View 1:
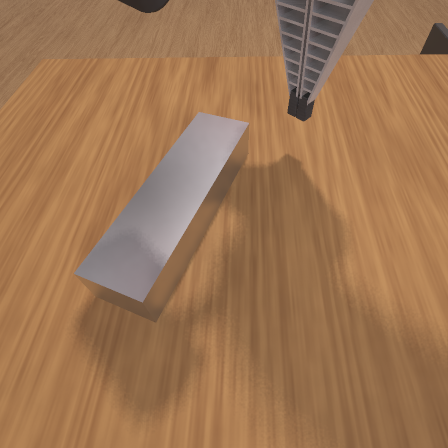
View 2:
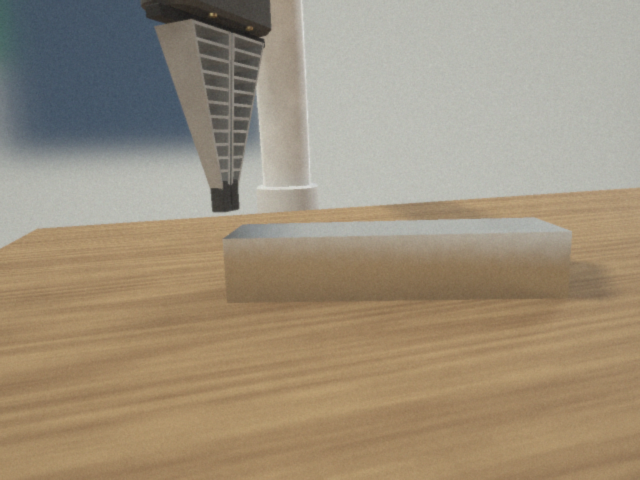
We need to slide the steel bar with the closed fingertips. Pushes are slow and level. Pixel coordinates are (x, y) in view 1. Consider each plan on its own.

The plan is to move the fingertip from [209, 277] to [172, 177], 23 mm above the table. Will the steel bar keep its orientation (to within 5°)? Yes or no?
No

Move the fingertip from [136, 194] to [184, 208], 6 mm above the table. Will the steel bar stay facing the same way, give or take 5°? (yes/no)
yes

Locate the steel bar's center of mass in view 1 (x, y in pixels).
[181, 199]

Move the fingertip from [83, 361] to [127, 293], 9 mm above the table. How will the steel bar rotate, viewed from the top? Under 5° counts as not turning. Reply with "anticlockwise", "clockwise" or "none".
none

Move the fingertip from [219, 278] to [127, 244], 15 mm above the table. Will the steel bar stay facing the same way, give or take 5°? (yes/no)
no

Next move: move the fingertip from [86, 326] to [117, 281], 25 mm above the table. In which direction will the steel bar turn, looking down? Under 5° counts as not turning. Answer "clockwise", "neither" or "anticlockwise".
neither
